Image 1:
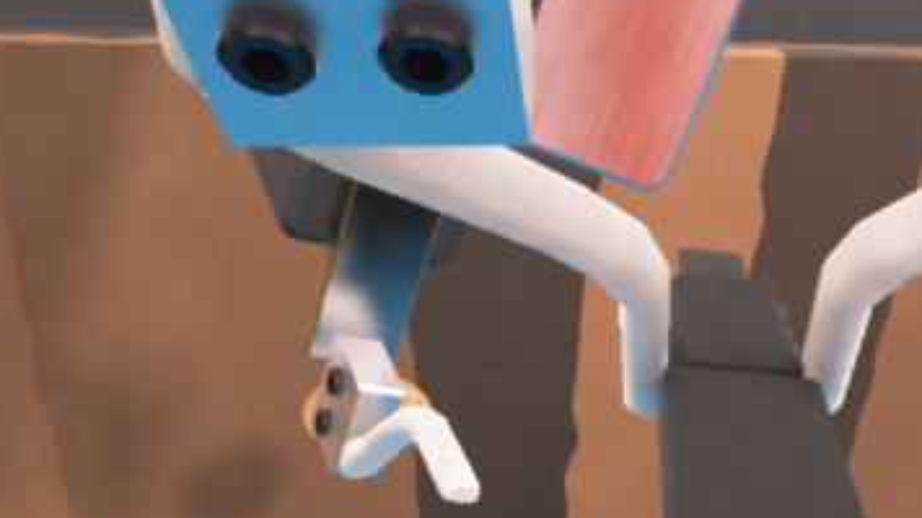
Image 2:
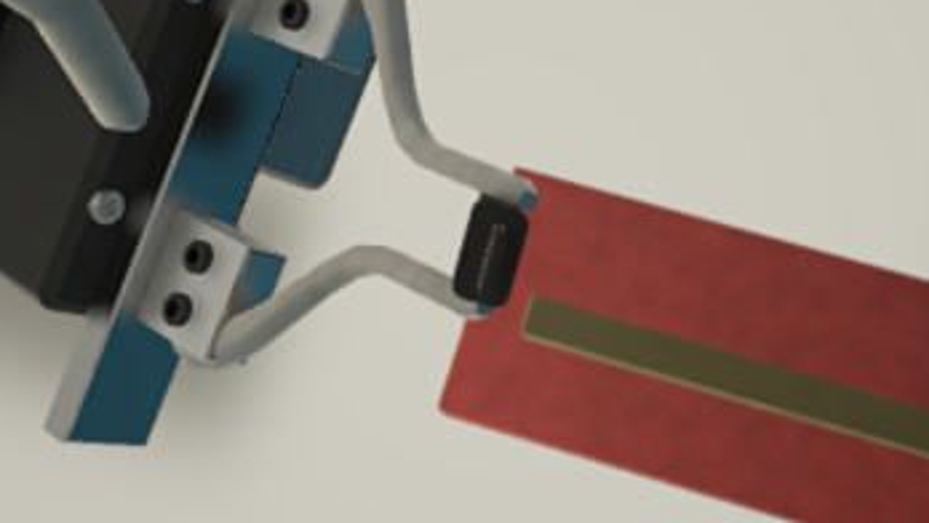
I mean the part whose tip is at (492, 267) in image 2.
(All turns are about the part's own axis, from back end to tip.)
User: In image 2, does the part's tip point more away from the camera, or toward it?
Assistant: Toward
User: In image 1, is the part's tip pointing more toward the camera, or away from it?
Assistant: Away
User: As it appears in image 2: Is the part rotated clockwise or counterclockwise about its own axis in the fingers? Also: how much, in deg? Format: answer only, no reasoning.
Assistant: 6 degrees counterclockwise
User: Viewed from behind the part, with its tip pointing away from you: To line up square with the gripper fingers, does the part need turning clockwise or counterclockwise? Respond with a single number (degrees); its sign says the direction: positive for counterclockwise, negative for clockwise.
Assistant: 6
